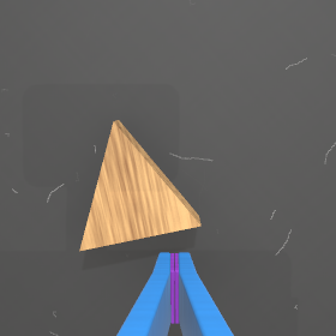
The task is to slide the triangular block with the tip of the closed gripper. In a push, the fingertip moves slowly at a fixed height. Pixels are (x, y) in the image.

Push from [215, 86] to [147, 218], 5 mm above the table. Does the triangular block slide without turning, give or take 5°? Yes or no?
No
